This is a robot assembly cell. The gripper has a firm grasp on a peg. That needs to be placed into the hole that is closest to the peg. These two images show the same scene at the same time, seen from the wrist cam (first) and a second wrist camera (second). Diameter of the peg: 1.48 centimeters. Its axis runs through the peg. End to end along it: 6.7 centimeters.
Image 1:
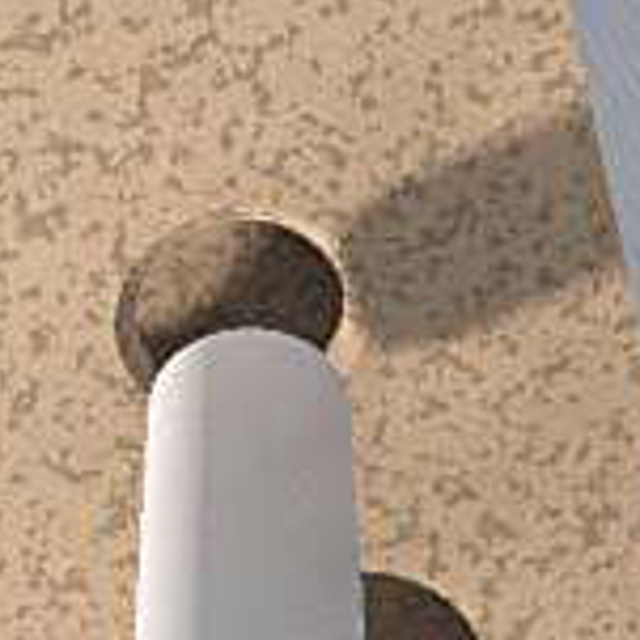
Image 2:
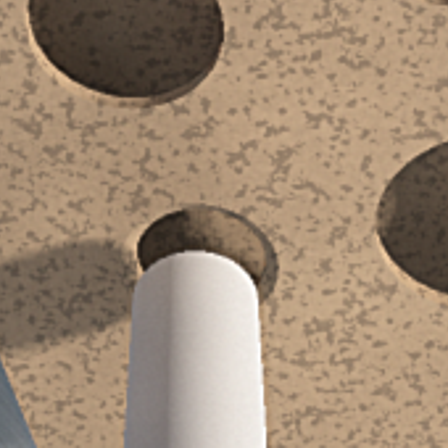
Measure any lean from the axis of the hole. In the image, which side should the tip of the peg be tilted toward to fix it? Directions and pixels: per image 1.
Left

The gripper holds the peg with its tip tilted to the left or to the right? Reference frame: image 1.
The tip is tilted to the right.

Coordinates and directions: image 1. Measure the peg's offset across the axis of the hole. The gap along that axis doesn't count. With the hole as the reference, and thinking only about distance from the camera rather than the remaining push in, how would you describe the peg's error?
Further from the camera than the target

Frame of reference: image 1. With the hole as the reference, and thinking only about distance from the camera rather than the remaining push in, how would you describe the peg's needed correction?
Closer to the camera

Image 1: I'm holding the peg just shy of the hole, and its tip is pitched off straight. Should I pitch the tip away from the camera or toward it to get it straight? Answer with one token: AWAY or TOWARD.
AWAY
